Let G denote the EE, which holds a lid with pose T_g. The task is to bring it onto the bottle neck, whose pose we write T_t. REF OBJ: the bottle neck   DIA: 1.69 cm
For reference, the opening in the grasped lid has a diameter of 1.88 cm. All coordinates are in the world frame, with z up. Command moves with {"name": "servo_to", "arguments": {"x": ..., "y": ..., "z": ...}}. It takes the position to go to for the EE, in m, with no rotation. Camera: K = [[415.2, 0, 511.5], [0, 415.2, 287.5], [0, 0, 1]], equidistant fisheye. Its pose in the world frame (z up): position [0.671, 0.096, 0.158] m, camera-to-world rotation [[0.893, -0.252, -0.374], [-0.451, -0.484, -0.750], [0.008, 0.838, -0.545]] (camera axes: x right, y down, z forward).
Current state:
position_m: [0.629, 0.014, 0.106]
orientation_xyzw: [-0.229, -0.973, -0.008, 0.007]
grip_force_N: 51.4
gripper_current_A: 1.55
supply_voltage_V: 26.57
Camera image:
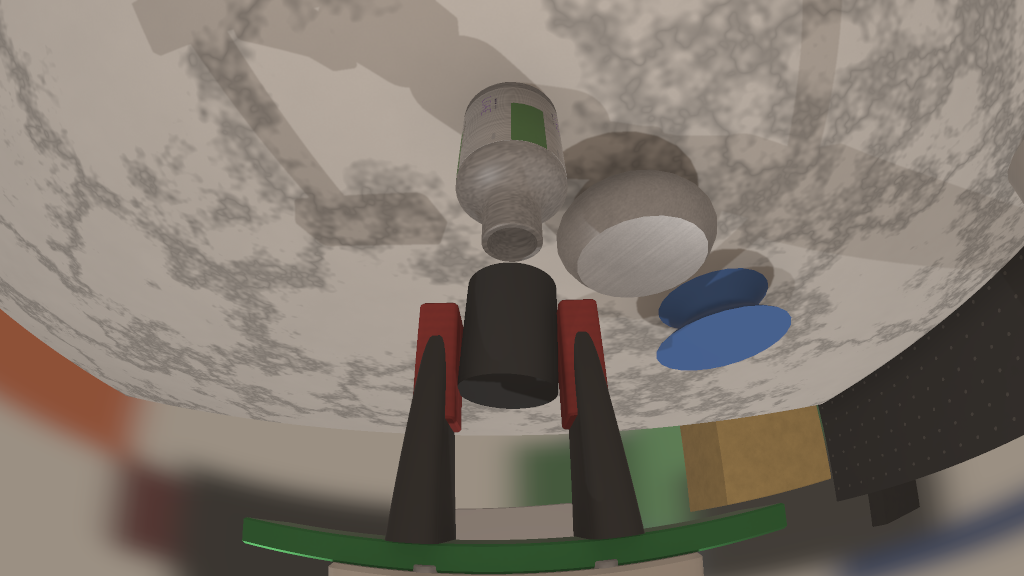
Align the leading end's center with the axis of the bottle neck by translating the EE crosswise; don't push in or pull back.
{"name": "servo_to", "arguments": {"x": 0.631, "y": 0.018, "z": 0.106}}
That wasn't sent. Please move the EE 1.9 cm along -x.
{"name": "servo_to", "arguments": {"x": 0.610, "y": 0.014, "z": 0.106}}
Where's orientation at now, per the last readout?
[-0.229, -0.973, -0.008, 0.007]
